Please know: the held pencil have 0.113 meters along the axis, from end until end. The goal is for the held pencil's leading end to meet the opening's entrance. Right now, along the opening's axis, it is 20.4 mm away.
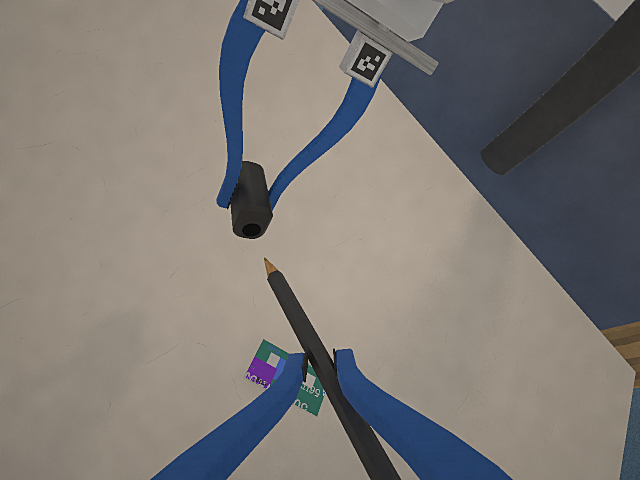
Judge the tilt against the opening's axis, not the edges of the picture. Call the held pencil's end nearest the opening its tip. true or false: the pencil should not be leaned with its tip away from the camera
true
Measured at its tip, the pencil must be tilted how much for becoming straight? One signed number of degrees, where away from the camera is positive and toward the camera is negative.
-8°
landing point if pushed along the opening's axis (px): [259, 227]
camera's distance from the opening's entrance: 17.4 cm
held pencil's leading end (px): [264, 257]
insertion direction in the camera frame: [-0.23, -0.72, 0.65]
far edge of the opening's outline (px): [252, 236]
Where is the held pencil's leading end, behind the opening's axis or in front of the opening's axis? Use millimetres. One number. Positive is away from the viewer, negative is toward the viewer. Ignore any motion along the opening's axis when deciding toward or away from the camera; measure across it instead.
-0.8
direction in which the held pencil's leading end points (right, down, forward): [-0.45, -0.57, 0.69]
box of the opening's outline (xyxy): [242, 223, 261, 236]
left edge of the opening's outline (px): [242, 231]
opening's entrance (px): [251, 230]
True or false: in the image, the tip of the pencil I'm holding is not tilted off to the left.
False
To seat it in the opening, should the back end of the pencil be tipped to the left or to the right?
left
